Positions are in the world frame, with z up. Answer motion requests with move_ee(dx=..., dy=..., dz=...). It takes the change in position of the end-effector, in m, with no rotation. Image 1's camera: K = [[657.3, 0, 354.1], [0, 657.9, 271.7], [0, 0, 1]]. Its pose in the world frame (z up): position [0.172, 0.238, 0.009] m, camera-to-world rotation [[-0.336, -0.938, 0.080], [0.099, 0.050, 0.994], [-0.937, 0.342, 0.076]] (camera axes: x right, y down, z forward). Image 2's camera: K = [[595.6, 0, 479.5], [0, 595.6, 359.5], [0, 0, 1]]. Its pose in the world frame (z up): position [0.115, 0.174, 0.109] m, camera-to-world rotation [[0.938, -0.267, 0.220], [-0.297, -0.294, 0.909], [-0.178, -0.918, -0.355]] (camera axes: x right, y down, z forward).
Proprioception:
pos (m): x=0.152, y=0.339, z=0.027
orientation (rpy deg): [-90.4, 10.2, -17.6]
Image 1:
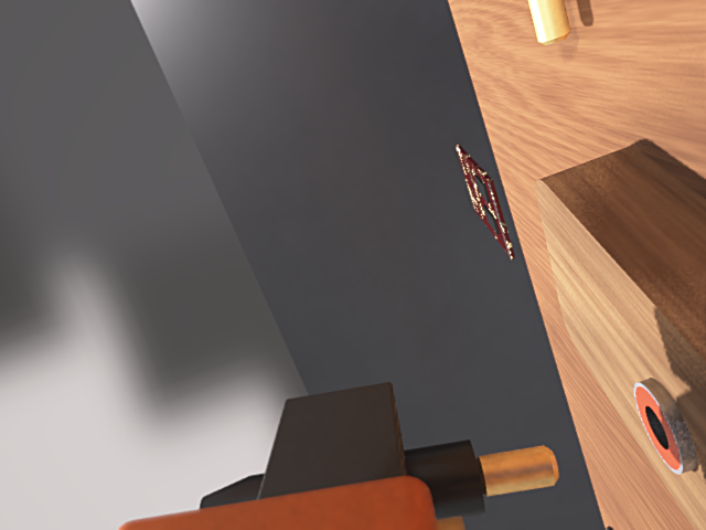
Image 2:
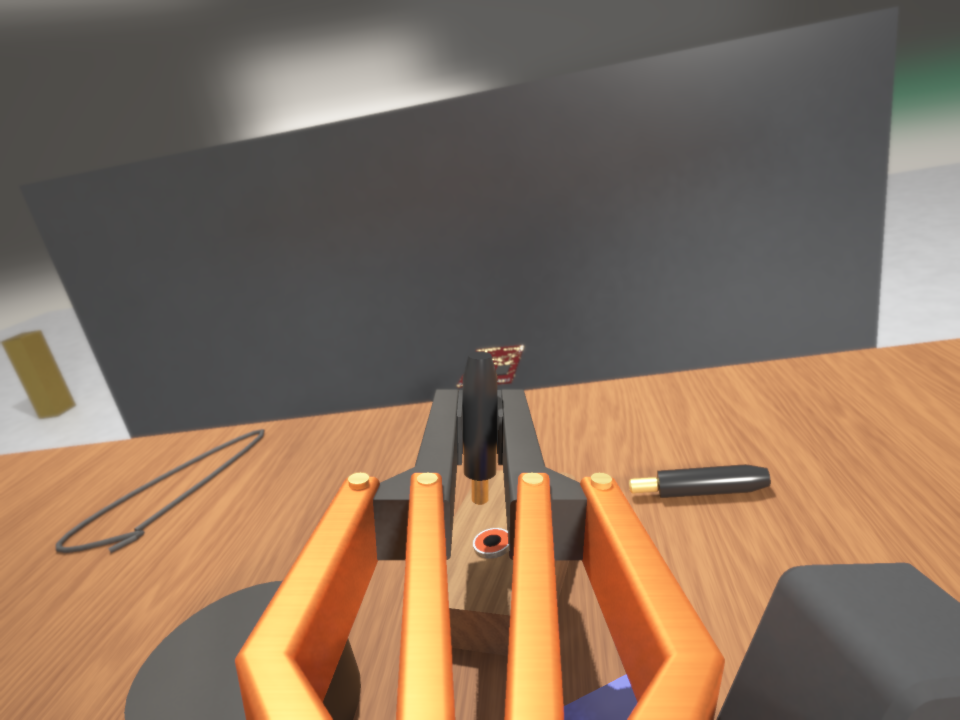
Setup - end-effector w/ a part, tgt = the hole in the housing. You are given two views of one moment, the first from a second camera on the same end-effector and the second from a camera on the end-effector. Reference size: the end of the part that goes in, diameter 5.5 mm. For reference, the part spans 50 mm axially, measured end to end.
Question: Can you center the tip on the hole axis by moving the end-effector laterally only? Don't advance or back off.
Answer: move_ee(dx=0.001, dy=-0.002, dz=0.000)
